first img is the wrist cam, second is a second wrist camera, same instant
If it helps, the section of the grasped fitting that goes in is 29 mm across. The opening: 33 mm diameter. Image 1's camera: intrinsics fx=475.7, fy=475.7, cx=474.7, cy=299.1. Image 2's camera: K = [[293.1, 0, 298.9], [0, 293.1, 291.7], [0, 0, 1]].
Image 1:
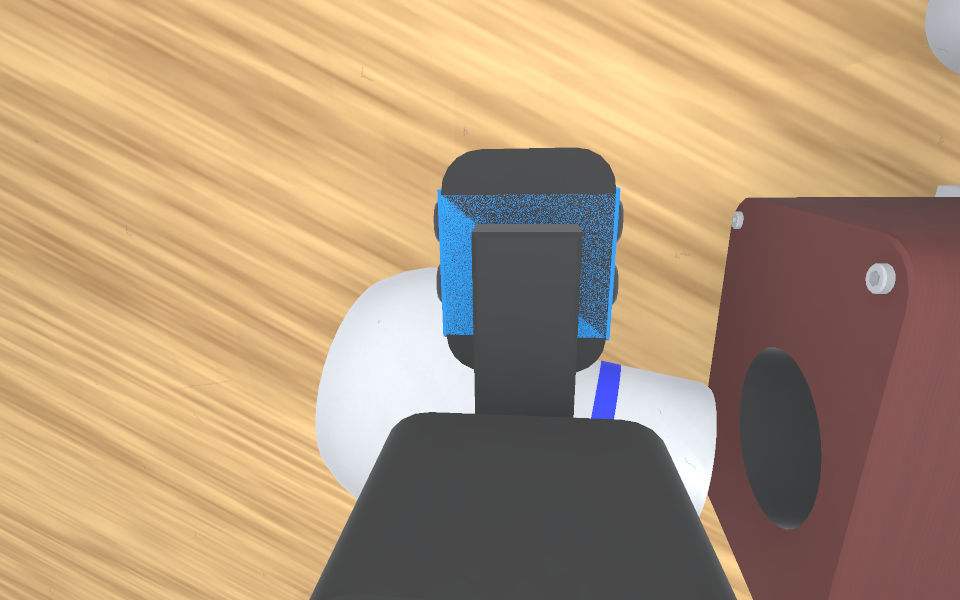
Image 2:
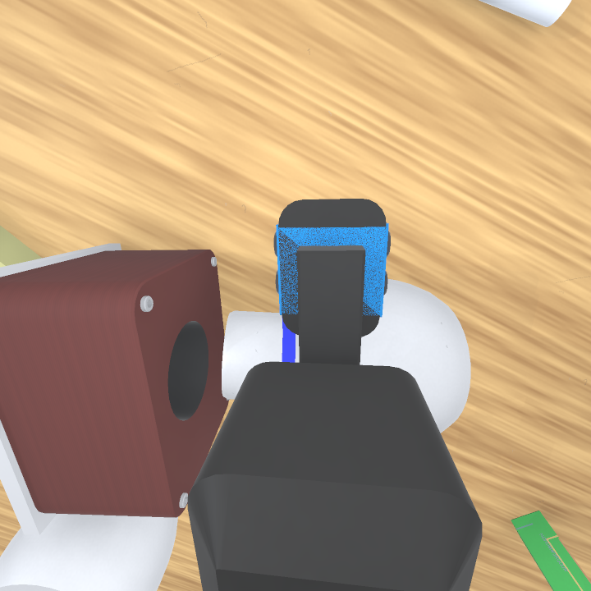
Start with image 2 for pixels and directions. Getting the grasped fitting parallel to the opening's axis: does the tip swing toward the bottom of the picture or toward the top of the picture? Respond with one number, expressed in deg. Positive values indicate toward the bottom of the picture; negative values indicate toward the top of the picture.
1.2

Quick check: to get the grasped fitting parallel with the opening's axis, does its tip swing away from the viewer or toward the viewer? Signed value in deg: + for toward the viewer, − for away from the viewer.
-10.7

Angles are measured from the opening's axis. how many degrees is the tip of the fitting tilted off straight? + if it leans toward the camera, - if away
+10.7°

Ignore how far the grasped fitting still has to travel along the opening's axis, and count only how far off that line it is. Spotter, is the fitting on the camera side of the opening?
Yes

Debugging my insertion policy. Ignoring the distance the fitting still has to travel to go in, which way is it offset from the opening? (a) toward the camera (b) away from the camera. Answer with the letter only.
a

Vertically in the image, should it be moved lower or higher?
Lower

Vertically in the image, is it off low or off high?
High

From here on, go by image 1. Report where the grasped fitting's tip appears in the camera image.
x=695, y=455

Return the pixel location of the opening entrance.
x=773, y=433

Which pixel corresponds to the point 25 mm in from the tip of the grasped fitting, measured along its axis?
x=570, y=423

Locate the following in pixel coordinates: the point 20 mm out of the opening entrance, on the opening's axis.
x=663, y=426

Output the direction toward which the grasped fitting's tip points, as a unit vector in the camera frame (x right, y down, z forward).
[0.95, 0.18, -0.26]

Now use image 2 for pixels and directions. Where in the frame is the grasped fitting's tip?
x=227, y=353

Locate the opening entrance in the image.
x=191, y=368

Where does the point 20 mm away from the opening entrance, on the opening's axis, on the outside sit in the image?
x=248, y=369

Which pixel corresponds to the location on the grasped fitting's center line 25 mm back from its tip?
x=300, y=355

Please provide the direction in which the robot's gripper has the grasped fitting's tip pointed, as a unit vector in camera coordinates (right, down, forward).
[-0.99, -0.06, -0.13]

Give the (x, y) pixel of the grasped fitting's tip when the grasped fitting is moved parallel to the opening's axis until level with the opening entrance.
x=189, y=353

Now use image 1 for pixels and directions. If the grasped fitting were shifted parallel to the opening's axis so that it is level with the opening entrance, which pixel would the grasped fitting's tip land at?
x=768, y=461

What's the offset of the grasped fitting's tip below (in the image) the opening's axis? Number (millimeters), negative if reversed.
5.1
